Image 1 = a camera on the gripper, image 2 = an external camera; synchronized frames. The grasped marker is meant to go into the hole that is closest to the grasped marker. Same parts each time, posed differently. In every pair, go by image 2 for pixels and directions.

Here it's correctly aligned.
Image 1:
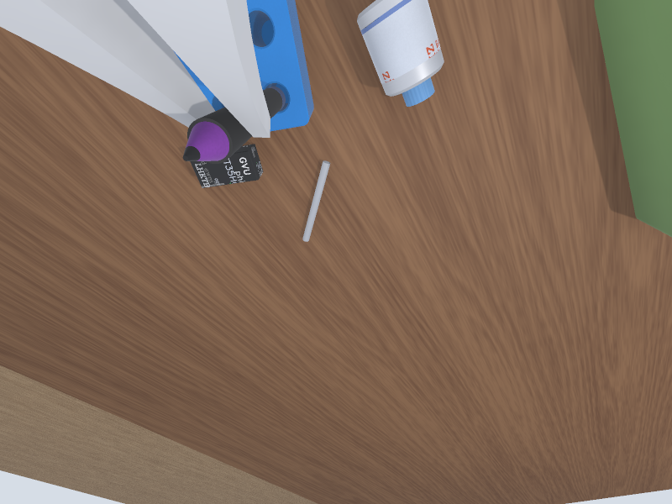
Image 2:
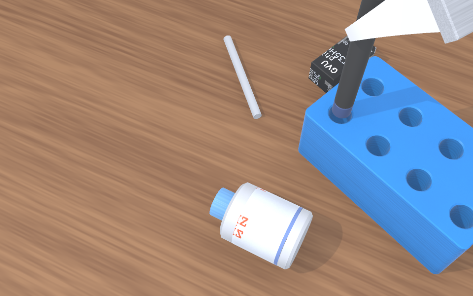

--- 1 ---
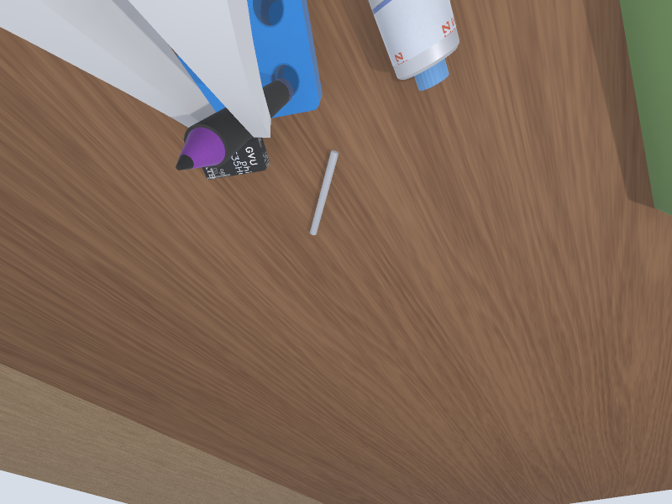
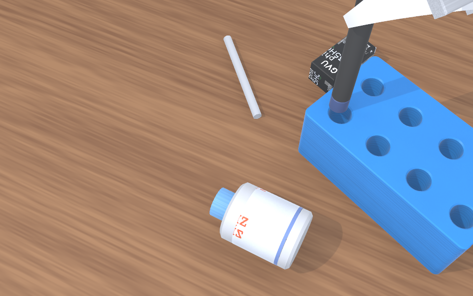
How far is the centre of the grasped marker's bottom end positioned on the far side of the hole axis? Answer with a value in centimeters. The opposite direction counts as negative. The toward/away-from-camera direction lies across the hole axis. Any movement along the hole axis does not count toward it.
+0.42
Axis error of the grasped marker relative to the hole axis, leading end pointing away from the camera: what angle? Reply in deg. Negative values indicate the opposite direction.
-5
